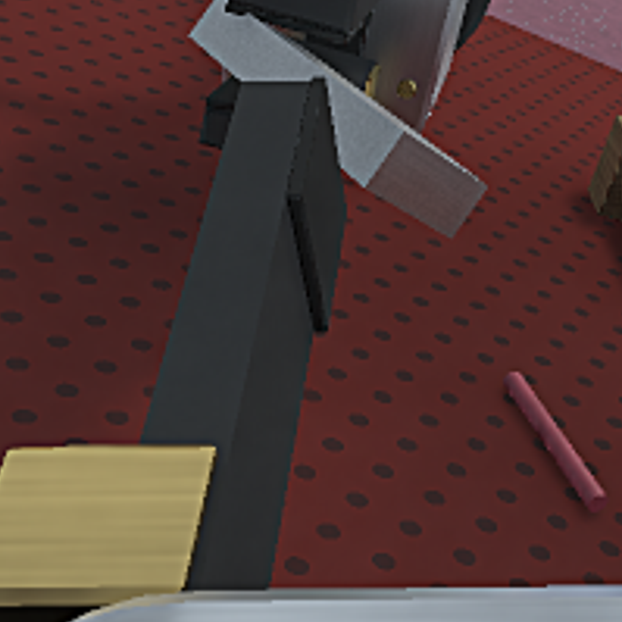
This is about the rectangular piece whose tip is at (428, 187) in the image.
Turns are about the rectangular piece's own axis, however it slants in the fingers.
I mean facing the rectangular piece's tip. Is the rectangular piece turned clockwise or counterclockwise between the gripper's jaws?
Clockwise

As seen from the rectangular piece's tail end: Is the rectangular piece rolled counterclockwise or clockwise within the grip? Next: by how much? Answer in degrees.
Counterclockwise, 25.6°
